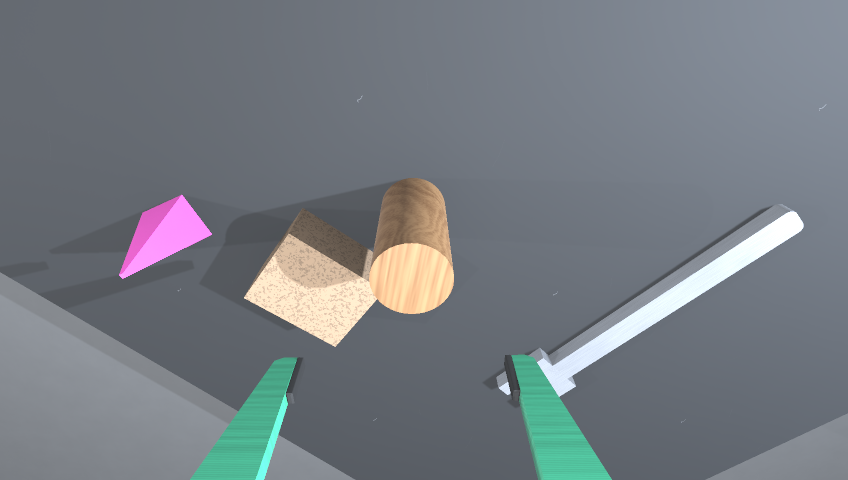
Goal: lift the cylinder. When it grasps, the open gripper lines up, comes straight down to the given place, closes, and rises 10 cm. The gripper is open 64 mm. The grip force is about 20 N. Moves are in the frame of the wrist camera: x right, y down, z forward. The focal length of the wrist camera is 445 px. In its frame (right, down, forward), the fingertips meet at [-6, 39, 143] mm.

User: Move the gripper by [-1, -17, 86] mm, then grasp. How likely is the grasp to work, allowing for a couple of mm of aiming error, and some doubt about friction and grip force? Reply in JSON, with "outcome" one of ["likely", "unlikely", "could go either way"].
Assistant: {"outcome": "unlikely"}

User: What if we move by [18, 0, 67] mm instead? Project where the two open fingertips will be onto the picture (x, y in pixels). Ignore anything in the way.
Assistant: [382, 321] and [517, 320]

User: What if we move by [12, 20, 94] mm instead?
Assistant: [375, 349] and [495, 348]

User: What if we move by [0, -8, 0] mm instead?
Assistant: [305, 335] and [504, 332]

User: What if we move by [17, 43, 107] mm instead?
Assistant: [386, 384] and [499, 383]

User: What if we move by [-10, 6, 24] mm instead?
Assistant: [296, 360] and [467, 358]

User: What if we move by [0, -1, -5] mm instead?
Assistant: [301, 361] and [506, 358]

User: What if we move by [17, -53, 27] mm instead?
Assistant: [368, 202] and [535, 200]
